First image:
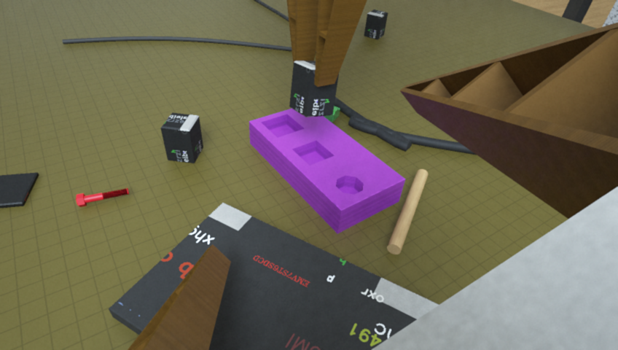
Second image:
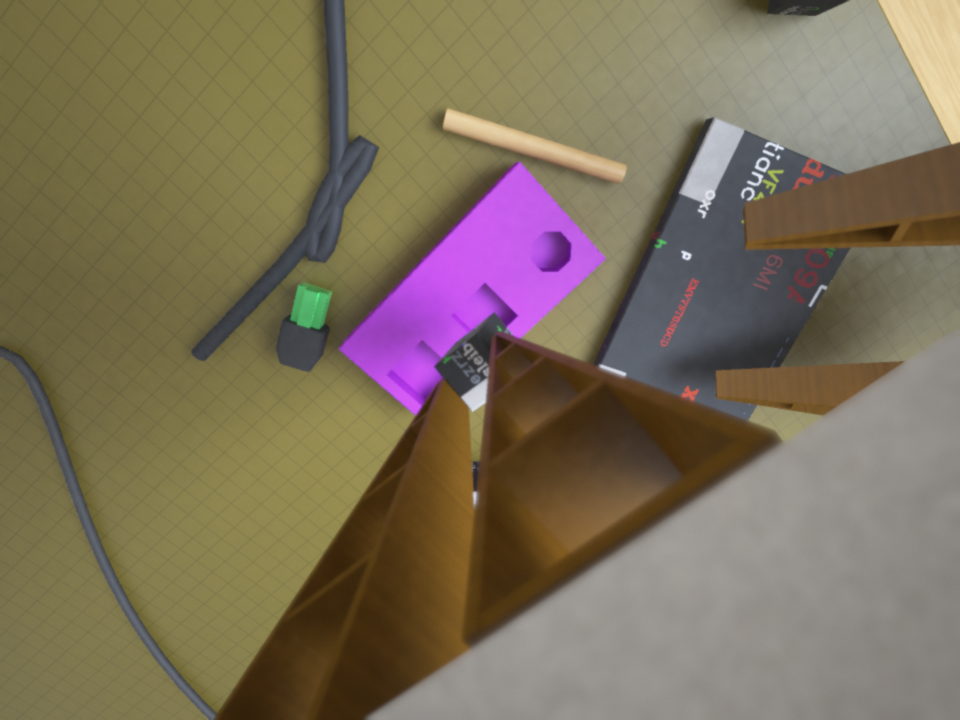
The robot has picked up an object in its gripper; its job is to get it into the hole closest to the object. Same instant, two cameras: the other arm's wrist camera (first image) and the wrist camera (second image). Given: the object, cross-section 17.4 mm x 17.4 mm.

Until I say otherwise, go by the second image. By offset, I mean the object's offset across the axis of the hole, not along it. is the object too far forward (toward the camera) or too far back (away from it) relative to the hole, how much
too far back, 3.3 mm
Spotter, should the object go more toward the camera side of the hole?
Yes
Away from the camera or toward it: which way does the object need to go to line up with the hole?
toward
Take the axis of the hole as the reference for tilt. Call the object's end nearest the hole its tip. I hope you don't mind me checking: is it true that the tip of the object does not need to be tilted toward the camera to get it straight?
No
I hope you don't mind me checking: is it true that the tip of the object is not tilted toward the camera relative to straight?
Yes
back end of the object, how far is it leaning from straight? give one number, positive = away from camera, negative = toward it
-3°
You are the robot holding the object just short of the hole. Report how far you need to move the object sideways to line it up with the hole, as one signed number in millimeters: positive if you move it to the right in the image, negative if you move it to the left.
-0.8 mm
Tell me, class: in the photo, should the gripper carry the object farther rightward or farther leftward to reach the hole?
It should carry it farther leftward.
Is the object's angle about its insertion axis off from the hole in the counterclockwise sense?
No.
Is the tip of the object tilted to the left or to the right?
The tip is tilted to the right.
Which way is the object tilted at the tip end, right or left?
Right
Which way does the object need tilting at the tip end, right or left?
Left
